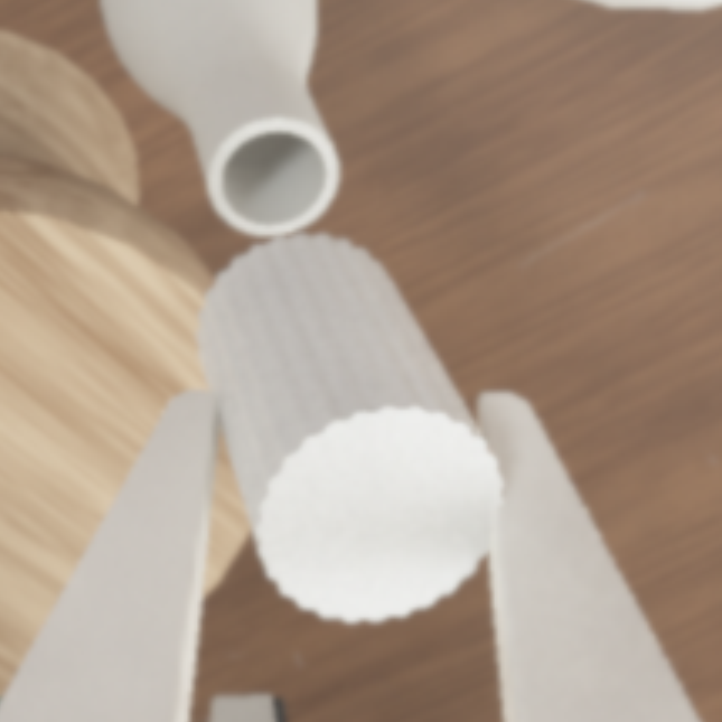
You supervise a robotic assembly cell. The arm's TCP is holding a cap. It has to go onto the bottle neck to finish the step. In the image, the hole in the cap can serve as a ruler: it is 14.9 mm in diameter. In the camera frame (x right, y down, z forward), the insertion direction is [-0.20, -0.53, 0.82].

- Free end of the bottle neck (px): (274, 178)
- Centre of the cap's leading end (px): (298, 327)
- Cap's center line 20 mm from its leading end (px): (346, 437)
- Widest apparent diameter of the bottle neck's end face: 131 px
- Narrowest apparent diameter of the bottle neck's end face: 114 px
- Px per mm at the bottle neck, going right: 9.8
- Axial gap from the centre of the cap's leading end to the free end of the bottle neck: 19.7 mm
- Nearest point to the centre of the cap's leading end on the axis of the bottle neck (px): (310, 277)
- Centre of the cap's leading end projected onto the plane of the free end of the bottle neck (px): (264, 225)

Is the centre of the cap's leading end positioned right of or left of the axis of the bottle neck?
Left

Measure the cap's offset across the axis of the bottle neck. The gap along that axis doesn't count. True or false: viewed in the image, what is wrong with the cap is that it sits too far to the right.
False

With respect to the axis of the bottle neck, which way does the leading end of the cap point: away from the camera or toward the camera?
Away

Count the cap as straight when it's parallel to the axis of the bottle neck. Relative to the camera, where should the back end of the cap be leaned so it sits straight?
Away from the camera

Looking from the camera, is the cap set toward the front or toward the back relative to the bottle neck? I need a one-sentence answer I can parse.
It is set toward the back.

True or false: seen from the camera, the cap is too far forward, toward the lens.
False
